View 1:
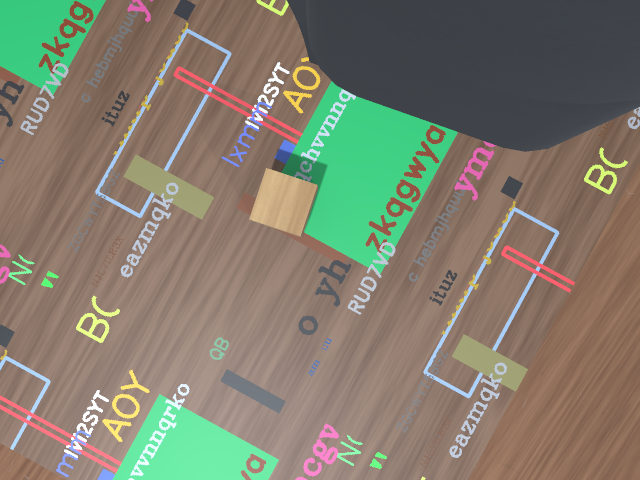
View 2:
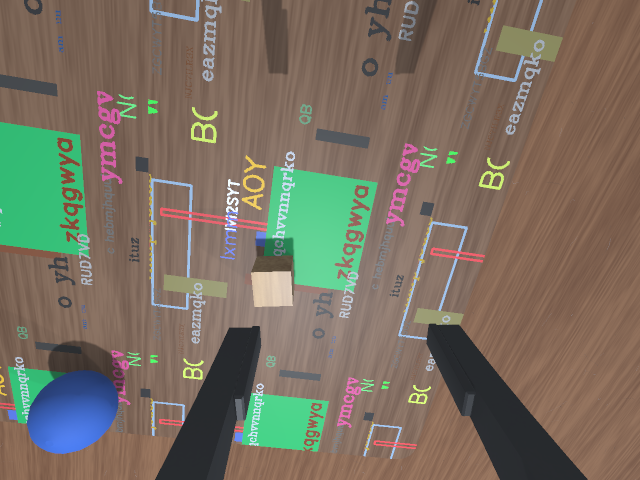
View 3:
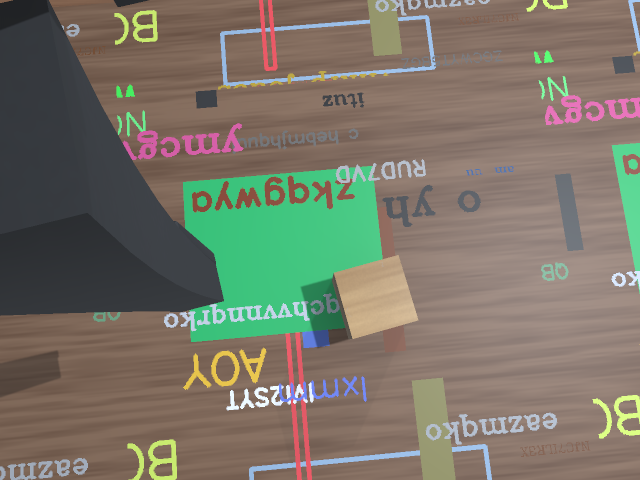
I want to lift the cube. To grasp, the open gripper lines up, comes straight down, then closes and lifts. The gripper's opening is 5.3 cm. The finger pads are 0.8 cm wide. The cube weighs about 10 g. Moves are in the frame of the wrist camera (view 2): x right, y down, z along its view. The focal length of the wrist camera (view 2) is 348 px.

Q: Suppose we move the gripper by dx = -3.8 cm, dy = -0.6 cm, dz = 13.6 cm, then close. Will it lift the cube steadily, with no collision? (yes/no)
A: yes

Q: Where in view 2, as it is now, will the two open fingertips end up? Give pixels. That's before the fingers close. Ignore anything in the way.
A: [239, 273] and [314, 272]
